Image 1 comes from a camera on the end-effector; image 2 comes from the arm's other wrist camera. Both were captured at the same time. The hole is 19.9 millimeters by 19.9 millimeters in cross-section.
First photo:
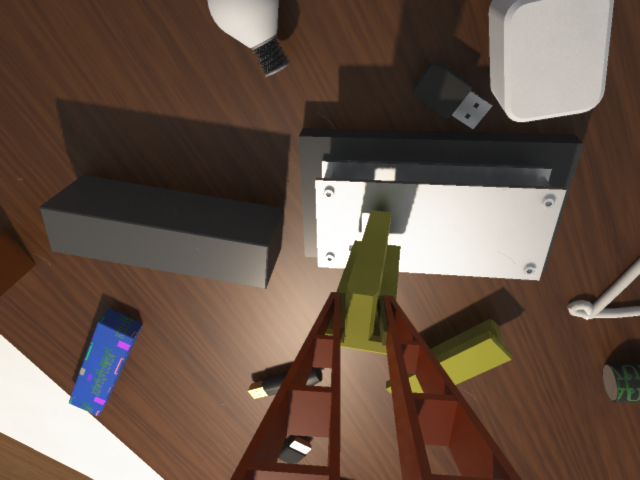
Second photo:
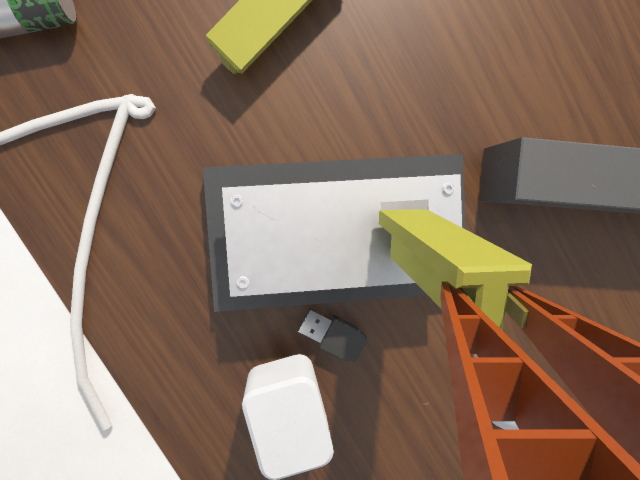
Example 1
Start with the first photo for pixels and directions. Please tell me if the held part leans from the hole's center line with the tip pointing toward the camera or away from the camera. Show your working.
Tip at (378,232)
50 mm back along its center line: (366,286)
If it were straight, that would be at (374,312)
The difference has a component of 23.4 px toward the camera
At about 2.37 px/mm, that's 23.4 / 2.37 = 9.9 mm
Its back end leans asin(9.9 / 50) = 11° that way, so its tip points away from the camera
Final answer: away
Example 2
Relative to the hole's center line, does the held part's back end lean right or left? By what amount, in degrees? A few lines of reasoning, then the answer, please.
Tip at (378,232)
50 mm back along its center line: (366,286)
If it were straight, that would be at (374,312)
The difference has a component of 9.3 px left
At about 3.11 px/mm, that's 9.3 / 3.11 = 3.0 mm
Its back end leans asin(3.0 / 50) = 3° that way, so its tip points right
Final answer: 3° left
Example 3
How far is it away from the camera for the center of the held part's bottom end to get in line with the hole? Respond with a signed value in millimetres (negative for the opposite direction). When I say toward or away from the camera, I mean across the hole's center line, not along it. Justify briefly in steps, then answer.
The first photo: tip at (378,232), hole at (371,233)
The second photo: tip at (400,233), hole at (405,225)
Let g be the gap along the axis, d the offset away from the first photo's camera, and s the offset to the right in the first photo
s ≈ 3.0 mm
In the first photo it looks -0.7 mm out along the axis: 0.53 g + 0.85 d - 0.01 s = -0.7
In the second photo it looks 3.4 mm across the axis (down is positive): -0.98 d + 0.18 s = 3.4
Solving: g = 3.4 mm, d = -2.9 mm
Final answer: 2.9
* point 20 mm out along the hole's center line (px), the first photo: (369,260)
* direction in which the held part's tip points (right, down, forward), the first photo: [0.20, -0.36, 0.91]
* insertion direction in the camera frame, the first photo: [0.14, -0.54, 0.83]
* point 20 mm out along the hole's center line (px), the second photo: (420,227)
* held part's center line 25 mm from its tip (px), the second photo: (423,250)
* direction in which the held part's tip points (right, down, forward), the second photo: [-0.15, -0.26, 0.95]
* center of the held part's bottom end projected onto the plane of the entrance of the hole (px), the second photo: (398,232)
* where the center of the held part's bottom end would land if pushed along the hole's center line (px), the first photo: (379,228)
